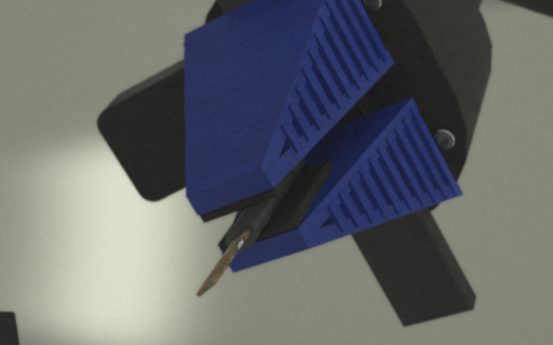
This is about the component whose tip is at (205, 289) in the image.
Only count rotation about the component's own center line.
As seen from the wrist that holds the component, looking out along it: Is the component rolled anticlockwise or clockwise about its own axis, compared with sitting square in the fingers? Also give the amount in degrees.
Clockwise, 16.7°

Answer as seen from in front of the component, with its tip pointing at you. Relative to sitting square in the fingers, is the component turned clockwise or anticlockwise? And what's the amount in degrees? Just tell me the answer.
Anticlockwise, 16.7°
